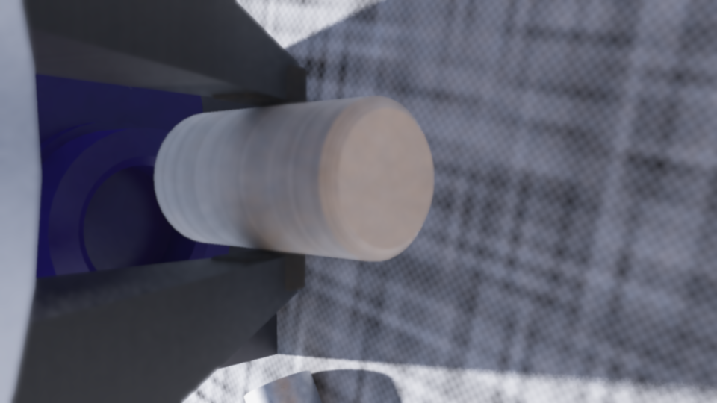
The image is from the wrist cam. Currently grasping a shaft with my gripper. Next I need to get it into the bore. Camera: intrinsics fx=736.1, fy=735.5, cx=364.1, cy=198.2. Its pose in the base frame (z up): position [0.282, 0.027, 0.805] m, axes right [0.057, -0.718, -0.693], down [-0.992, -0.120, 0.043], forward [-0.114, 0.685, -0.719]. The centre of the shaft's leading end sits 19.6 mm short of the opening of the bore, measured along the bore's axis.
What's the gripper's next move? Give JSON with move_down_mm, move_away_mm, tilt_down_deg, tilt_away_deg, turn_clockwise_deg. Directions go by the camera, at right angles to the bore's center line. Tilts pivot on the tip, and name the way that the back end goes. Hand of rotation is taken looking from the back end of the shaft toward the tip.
{"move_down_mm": 11.2, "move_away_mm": -0.9, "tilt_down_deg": 0, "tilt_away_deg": 0, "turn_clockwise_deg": 0}
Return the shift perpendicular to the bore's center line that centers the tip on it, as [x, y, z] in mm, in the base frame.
[-11.0, -1.1, 1.9]
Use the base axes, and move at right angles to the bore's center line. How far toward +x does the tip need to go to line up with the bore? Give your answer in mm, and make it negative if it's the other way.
-11.0
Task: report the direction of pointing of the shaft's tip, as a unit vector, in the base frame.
[-0.10, 1.00, -0.01]
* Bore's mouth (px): (149, 228)
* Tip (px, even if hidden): (206, 177)
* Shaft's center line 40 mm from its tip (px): (346, 178)
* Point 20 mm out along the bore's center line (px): (201, 233)
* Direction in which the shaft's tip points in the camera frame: [-0.72, -0.02, 0.70]
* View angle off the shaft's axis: 34 degrees
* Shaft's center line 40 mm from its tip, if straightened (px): (347, 179)
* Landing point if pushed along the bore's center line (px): (155, 177)
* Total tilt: 0 degrees
